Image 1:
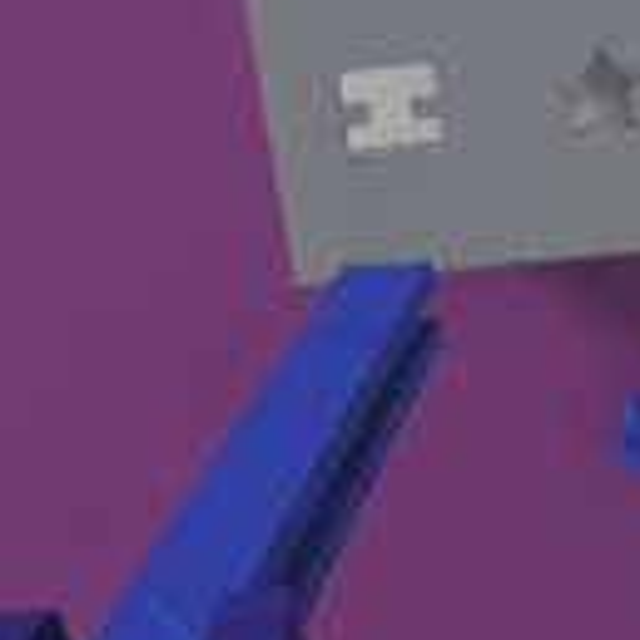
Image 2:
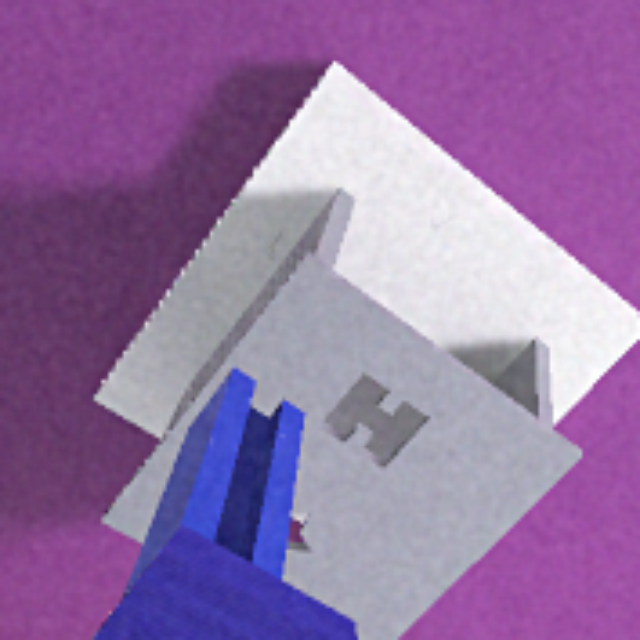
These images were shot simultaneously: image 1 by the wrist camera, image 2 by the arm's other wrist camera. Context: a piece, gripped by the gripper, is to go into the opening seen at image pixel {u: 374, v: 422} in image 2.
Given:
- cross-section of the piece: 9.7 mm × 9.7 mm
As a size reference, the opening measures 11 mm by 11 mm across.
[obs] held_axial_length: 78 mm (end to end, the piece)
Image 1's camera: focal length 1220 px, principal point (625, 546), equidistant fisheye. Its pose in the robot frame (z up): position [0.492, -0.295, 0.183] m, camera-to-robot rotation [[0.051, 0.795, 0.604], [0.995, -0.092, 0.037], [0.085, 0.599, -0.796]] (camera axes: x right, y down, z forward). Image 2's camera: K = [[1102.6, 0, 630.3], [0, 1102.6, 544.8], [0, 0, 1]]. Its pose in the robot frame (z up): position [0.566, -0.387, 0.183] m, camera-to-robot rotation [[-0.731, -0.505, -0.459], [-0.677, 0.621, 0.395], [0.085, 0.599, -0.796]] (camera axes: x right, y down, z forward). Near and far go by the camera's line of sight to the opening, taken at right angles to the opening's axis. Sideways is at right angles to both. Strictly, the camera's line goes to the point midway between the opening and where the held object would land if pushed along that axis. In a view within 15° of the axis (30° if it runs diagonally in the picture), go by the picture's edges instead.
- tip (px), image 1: (395, 303)
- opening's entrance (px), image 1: (389, 113)
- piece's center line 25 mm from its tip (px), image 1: (319, 429)
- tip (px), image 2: (247, 420)
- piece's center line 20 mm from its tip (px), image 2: (229, 487)
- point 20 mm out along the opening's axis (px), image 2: (358, 503)
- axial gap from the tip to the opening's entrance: 17.4 mm
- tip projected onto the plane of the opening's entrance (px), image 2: (272, 354)
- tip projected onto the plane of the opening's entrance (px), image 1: (406, 241)
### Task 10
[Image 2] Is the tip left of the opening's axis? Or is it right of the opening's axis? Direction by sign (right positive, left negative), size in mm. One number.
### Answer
-15.2
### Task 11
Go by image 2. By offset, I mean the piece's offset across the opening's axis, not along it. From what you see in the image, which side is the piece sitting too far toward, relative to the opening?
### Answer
The left
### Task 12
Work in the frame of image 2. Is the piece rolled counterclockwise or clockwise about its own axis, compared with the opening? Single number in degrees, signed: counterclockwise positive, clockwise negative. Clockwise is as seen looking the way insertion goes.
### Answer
0
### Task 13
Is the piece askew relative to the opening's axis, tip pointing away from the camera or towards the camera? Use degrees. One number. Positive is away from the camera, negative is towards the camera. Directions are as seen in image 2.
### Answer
12
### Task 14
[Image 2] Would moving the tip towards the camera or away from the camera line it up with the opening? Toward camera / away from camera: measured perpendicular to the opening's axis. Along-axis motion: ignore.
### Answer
away
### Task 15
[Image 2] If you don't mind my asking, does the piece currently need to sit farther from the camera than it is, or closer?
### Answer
farther
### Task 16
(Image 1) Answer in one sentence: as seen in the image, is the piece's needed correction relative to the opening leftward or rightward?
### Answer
Its needed correction is leftward.
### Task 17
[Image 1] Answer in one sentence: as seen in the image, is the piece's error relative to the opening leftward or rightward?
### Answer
Its error is rightward.
